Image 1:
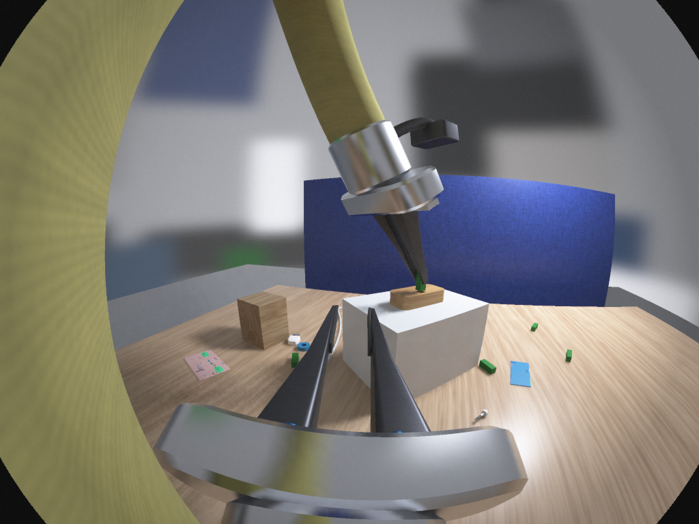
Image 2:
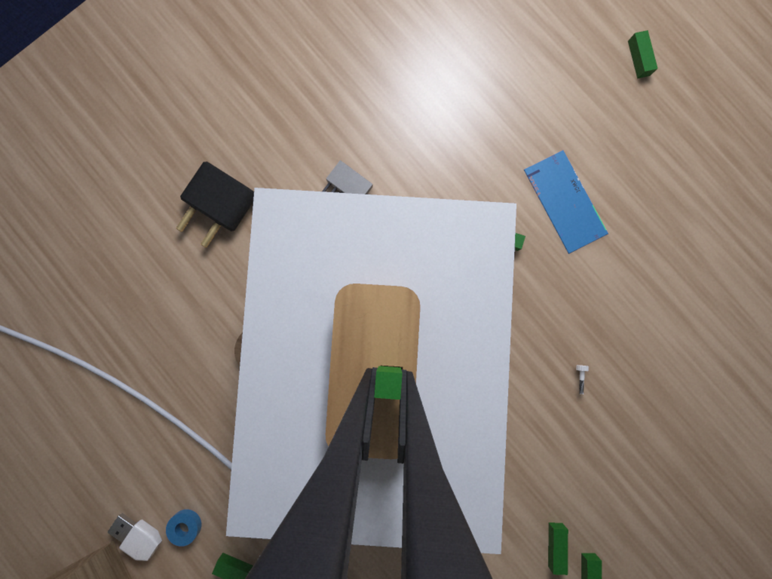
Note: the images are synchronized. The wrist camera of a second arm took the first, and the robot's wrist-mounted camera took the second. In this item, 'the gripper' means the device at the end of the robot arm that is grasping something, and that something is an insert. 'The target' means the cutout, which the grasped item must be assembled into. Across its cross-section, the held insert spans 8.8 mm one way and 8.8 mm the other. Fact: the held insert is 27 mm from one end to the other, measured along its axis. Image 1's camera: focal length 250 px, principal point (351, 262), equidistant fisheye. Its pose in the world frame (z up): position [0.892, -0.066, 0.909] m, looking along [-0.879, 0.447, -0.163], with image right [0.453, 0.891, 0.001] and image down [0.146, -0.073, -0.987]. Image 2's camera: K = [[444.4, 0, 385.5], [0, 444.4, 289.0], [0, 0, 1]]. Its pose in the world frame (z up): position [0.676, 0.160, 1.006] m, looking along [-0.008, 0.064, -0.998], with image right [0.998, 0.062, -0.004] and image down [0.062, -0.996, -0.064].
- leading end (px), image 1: (420, 290)
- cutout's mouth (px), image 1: (420, 291)
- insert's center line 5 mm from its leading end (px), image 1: (420, 285)
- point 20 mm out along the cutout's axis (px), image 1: (421, 275)
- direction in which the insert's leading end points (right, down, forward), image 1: [-0.03, 0.99, 0.14]
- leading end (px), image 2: (388, 377)
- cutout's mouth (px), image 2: (391, 377)
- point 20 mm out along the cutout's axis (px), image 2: (391, 385)
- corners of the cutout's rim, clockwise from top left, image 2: (380, 365), (403, 366), (401, 389), (378, 388)
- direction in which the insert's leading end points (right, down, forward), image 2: [0.01, 0.10, 0.99]
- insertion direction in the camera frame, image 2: [0.00, 0.06, 1.00]
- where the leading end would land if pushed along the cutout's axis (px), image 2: (388, 377)
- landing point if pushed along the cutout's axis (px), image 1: (420, 291)

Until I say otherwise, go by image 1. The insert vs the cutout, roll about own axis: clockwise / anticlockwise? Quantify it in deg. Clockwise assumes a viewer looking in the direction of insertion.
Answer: 1 degree clockwise

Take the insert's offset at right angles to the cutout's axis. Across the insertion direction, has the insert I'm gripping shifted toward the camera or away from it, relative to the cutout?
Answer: It has shifted away from the camera.

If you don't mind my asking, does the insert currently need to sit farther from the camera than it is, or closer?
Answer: closer
